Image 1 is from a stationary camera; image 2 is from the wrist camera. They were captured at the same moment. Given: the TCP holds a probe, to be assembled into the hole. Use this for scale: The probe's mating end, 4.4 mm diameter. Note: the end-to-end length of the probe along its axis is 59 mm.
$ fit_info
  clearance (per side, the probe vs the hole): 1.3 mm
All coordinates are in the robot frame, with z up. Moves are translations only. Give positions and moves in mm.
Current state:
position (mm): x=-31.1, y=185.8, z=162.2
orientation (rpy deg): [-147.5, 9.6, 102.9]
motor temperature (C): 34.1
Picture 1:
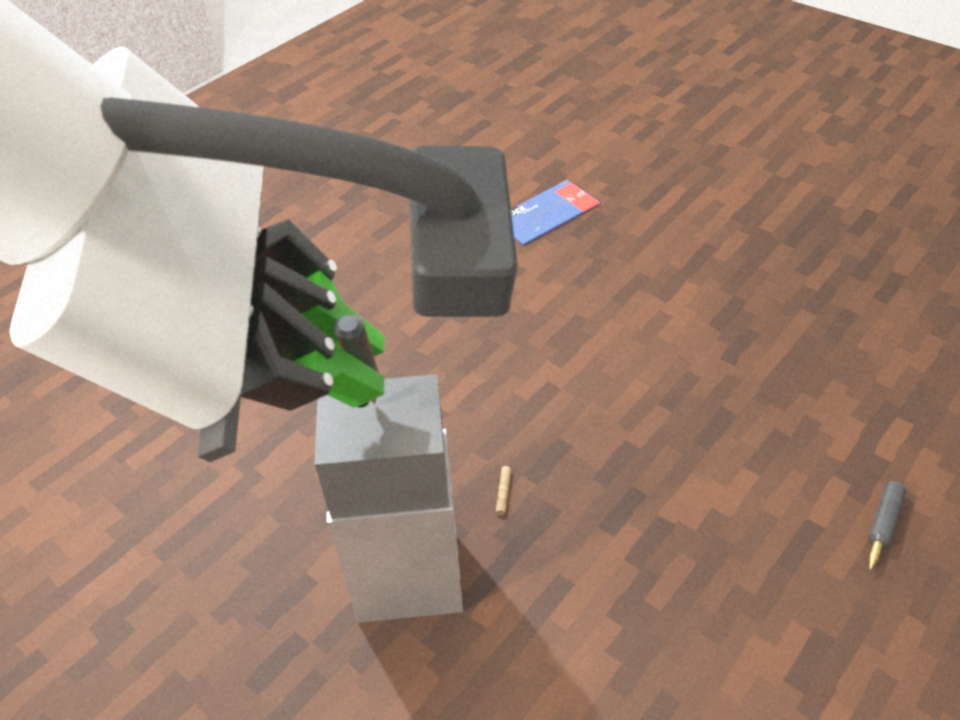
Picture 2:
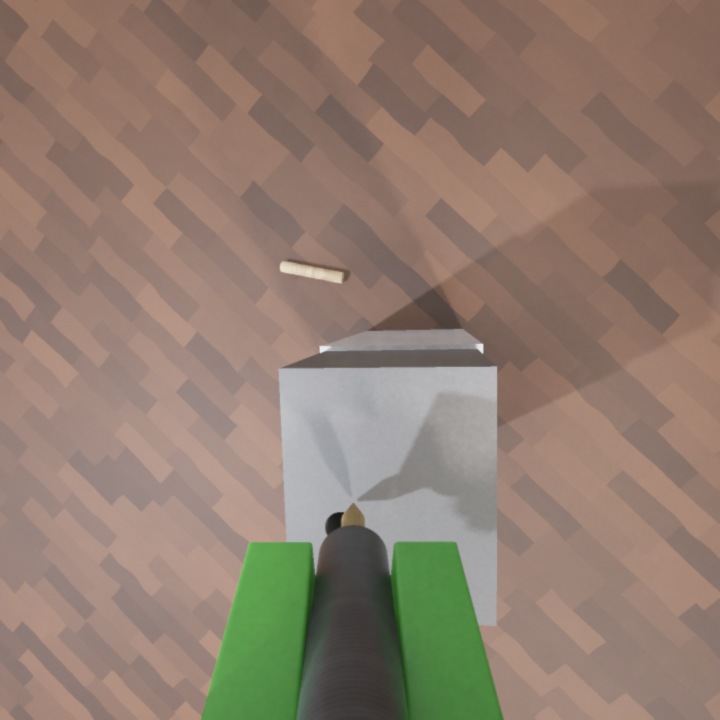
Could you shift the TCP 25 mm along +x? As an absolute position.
x=-6.1, y=185.8, z=162.2
